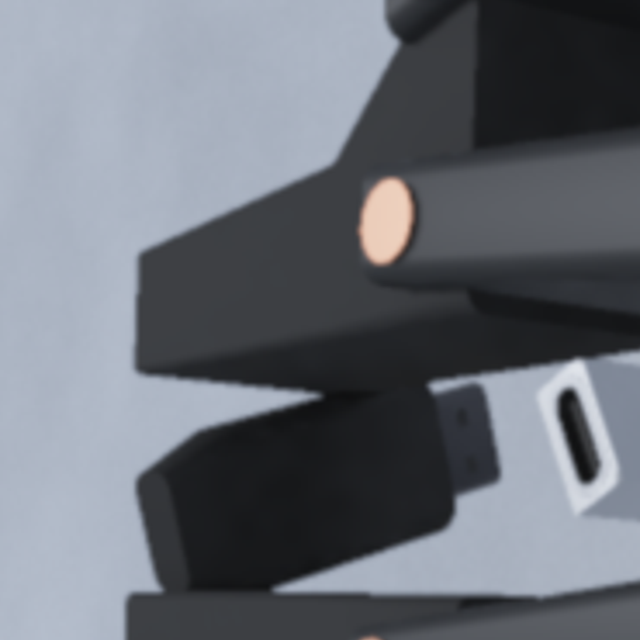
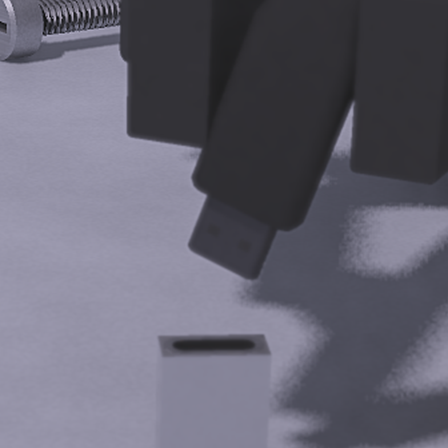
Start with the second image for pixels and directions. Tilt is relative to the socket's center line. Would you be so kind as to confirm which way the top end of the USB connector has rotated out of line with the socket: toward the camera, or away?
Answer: Toward

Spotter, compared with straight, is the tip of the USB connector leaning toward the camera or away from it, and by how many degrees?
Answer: Away from the camera, 2.0°

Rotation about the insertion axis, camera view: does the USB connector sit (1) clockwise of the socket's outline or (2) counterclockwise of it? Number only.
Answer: 1

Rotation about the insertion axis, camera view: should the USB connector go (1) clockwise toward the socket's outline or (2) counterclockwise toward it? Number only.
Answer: 2

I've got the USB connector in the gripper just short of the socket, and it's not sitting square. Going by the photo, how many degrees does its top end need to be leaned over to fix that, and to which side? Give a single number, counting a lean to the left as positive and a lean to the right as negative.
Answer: 18.5°
